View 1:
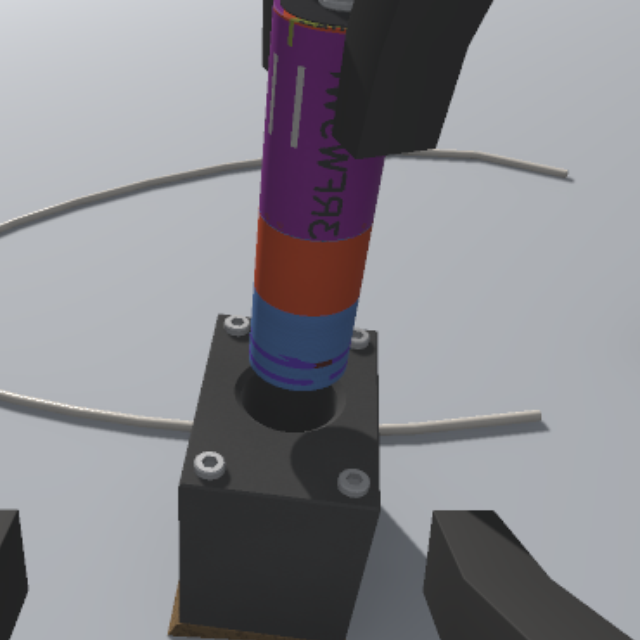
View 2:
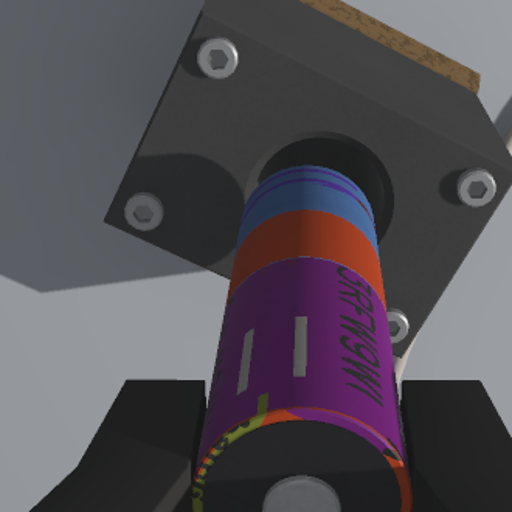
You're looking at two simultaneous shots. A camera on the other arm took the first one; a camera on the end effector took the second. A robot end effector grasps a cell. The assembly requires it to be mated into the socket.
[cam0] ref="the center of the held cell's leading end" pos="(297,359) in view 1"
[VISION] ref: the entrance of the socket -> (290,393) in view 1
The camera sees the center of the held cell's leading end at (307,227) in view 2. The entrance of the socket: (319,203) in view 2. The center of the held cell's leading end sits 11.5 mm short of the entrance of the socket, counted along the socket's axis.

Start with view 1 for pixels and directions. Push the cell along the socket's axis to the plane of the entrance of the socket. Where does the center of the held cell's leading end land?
(292,398)

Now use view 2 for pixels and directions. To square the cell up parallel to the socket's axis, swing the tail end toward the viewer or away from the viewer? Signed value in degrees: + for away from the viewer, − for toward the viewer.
0

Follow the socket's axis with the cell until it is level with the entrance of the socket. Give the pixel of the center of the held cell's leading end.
(307,201)

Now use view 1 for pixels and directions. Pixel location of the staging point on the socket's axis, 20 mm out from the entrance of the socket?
(299,321)

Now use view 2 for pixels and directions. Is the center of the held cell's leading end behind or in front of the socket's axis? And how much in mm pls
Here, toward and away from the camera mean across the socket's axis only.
0 mm

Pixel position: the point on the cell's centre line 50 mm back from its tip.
(304,394)

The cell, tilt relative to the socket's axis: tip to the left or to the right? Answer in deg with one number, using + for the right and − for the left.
0

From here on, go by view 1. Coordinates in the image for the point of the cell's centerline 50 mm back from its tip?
(326,132)

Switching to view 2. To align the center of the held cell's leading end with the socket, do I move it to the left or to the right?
Right

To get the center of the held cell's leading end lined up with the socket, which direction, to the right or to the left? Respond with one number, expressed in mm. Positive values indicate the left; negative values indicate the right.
-2

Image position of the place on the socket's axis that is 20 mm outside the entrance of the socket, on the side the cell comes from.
(320,251)

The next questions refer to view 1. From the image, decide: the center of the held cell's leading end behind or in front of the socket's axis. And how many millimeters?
In front, 2 mm

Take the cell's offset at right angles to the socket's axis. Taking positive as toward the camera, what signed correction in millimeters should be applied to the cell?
-2 mm
